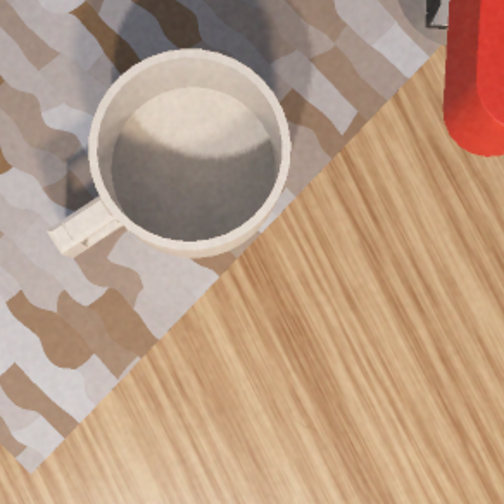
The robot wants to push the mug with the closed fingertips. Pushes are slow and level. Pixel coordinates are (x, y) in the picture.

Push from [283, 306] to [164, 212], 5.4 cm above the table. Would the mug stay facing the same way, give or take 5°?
No.
